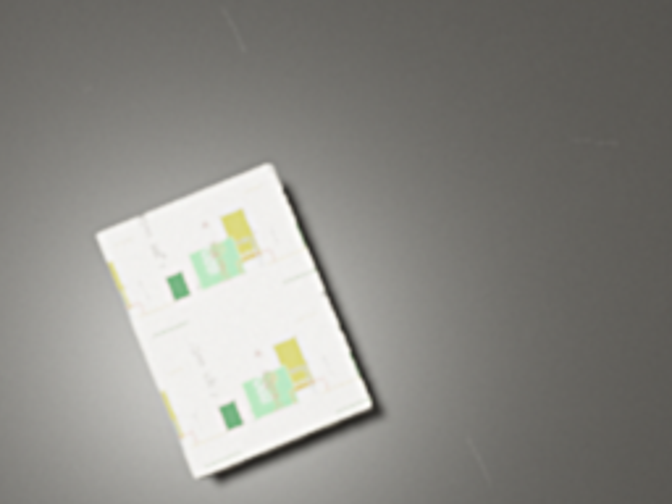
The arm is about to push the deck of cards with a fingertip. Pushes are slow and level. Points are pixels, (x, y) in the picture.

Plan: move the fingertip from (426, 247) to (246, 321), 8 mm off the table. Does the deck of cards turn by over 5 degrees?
No.
